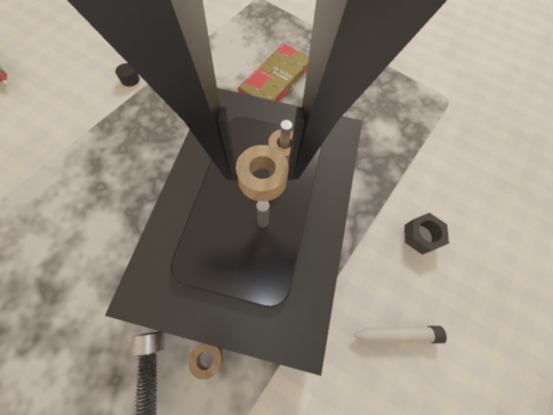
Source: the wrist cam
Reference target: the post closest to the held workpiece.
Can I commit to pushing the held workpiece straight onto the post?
Yes. It's lined up and straight, so push it straight on.
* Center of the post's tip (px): x=263, y=205
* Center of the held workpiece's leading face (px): x=262, y=179
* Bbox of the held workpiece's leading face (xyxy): [238, 158, 286, 201]
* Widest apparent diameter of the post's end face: 13 px
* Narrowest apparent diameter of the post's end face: 12 px
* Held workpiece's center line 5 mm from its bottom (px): x=262, y=173
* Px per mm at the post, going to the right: 2.0
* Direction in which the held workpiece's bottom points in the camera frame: [-0.04, 0.37, 0.93]
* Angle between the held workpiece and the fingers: 0°
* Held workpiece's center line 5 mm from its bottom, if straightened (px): x=262, y=173
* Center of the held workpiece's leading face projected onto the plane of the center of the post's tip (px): x=263, y=204
